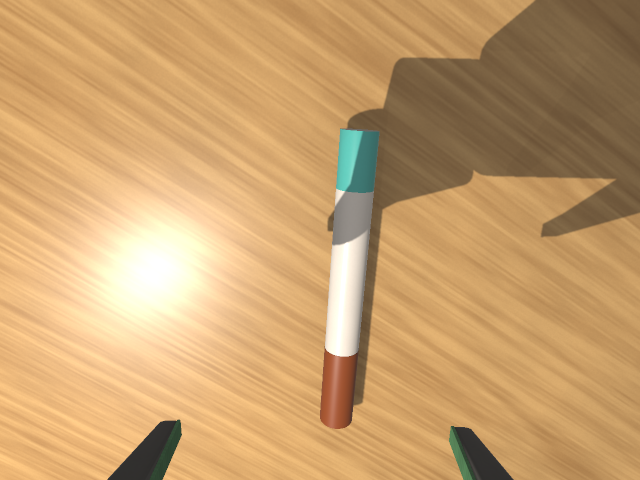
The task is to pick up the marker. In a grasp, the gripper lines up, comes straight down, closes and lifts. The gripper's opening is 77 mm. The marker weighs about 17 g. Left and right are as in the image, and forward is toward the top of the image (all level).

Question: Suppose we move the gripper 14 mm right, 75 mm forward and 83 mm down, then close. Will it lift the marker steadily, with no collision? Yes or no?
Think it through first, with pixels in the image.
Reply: Open fingertips: (260, 137) and (444, 142)
Their height above the table: 3 mm
Way in: clear.
The fingers overlap it by 13 mm from their tips.
Width at the pads: 15 mm
Once gripped, the pads press on it head-on.
Weight: about 17 g
Center of mass: (346, 289), 66 mm horizontally from the middle of where it's gripped
The pads can hold that.
Answer: Yes

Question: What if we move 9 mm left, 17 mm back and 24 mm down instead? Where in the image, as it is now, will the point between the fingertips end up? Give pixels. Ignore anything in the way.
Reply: (290, 421)

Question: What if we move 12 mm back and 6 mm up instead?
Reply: (315, 479)

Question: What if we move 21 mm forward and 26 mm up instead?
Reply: (313, 435)
